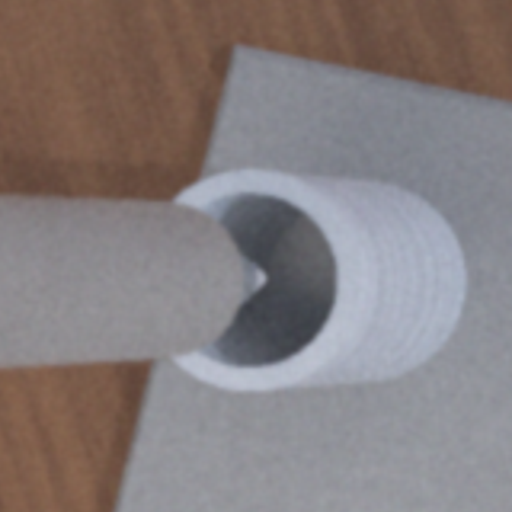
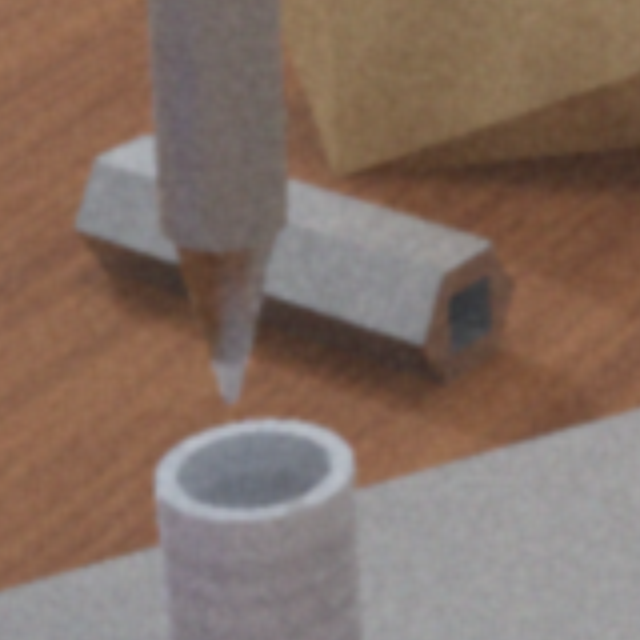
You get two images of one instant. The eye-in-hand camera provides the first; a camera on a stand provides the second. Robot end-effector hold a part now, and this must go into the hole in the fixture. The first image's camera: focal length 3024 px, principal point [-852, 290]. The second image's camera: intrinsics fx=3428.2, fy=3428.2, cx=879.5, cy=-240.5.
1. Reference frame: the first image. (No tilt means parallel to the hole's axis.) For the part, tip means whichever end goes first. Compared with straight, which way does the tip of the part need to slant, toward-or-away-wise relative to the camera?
Away from the camera
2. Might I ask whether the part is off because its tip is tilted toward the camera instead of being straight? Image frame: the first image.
Yes
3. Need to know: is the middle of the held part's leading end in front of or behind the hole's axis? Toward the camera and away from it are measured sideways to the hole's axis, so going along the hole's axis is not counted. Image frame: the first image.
in front
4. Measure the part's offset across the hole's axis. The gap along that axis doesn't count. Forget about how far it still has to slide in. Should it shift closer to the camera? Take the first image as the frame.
No
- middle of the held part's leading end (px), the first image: [258, 278]
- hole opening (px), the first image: [247, 280]
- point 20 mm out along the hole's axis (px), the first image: [148, 279]
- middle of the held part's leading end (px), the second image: [231, 399]
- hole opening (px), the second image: [254, 469]
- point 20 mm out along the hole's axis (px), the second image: [238, 251]
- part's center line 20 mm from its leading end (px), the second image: [222, 183]
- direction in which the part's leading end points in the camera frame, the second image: [-0.03, 0.94, 0.34]
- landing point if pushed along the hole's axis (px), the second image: [235, 458]
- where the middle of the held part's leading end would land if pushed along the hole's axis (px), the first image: [283, 278]
